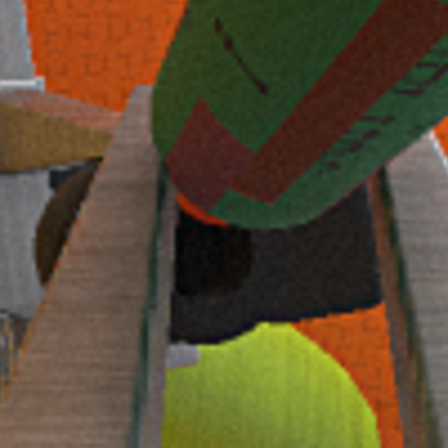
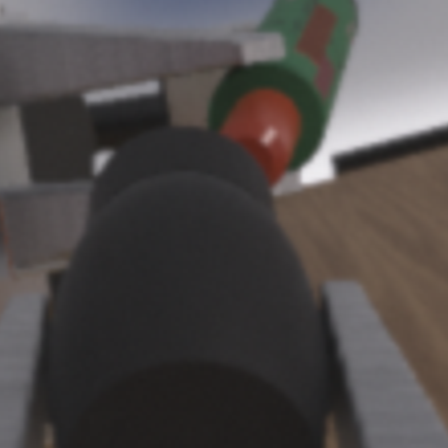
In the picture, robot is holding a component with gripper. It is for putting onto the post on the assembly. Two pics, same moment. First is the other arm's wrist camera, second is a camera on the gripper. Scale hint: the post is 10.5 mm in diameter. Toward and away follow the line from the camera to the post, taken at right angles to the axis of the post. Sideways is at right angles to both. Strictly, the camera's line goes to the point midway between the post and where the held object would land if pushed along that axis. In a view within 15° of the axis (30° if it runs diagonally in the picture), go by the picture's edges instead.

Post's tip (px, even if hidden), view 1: [219, 173]
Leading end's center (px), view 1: [206, 253]
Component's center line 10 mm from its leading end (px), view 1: [183, 251]
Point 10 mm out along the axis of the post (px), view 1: [205, 192]
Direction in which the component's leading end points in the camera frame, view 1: [0.33, -0.06, -0.94]
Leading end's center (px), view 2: [180, 212]
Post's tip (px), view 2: [247, 162]
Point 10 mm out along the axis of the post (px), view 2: [237, 182]
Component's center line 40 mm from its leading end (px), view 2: [188, 397]
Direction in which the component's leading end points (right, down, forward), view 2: [-0.01, -0.51, 0.86]
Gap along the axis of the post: 0.0312 m
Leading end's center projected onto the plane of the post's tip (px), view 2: [219, 145]
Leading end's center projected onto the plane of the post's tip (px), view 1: [250, 208]
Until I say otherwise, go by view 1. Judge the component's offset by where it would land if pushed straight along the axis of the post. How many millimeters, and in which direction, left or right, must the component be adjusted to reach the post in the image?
3.0 mm, left
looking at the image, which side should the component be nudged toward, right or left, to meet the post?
left
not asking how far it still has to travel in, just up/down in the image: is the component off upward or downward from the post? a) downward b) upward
a
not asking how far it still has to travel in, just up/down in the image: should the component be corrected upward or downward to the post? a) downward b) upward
b
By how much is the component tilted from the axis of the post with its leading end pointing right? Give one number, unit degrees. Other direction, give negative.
9.2
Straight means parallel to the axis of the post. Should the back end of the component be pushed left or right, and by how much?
Right, 9.2°
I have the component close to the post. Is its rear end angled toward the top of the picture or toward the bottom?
Top
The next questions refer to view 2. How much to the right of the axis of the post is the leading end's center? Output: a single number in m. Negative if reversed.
-0.0044
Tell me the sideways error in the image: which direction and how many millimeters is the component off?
Left, 4.4 mm
